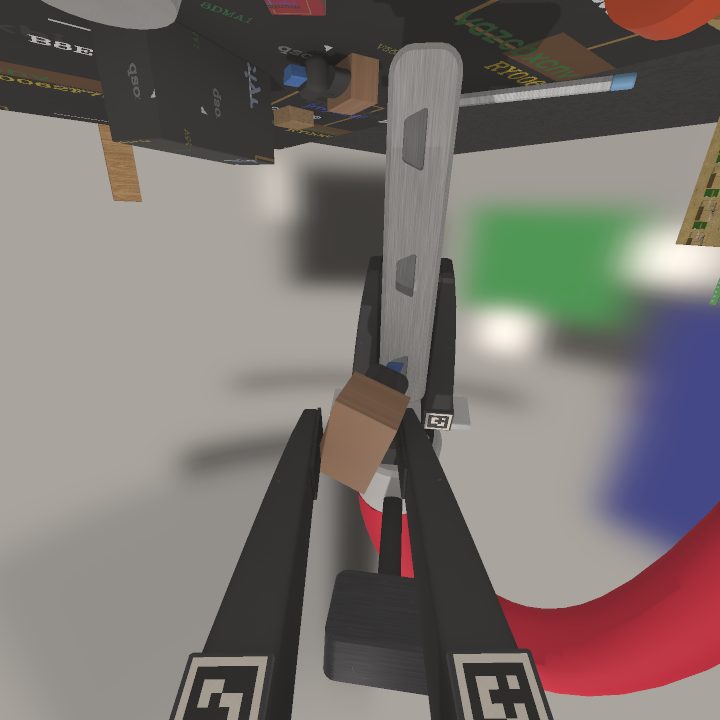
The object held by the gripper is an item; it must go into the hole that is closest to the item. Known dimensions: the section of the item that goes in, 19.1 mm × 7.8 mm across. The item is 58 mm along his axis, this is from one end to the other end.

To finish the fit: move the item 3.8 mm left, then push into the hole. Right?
Not yet. That move goes the wrong way. Tilt the item's back end 14° right, pivoting on its leading end. Twist it 17° counterclockwise, as seen from its back end. Move the item 3.8 mm right. Then slide it straight in.
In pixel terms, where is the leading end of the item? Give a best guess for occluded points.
(391, 373)
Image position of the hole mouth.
(398, 371)
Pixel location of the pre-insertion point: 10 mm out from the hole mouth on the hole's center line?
(398, 382)
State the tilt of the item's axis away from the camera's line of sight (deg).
36°
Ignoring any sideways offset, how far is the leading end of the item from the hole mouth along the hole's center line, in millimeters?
2.8 mm
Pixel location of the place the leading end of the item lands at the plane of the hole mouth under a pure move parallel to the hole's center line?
(391, 370)
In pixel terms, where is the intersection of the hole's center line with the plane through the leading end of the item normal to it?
(398, 374)
